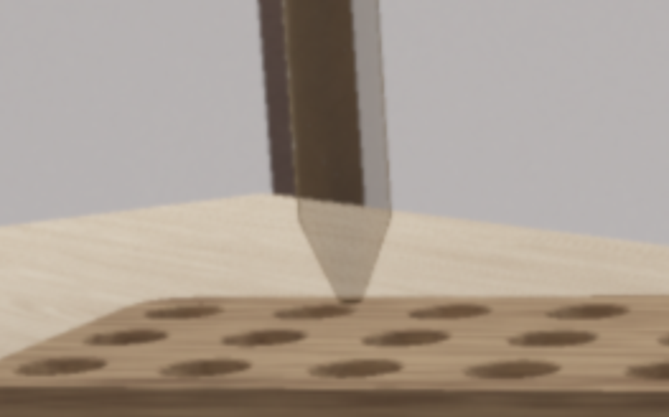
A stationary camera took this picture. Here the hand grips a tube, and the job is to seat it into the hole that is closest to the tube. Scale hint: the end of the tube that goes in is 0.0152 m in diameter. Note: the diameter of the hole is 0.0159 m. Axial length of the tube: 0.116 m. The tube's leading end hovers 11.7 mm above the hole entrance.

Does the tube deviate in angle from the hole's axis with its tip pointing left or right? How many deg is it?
Left, 0.1°
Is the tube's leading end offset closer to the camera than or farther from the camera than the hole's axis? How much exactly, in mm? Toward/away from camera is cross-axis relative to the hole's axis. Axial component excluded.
Can't tell exactly from this view: probably between 6 mm closer and 4 mm farther. I'd look again from closer, or from another side.
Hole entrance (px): x=355, y=368
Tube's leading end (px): x=350, y=301
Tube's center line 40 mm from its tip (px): x=334, y=54
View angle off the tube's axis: 80.2°
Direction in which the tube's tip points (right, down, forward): [0.04, 0.96, 0.27]
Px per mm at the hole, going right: 6.0
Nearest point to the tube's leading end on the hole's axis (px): x=351, y=298
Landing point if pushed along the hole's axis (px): x=355, y=371
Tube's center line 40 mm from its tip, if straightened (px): x=333, y=54
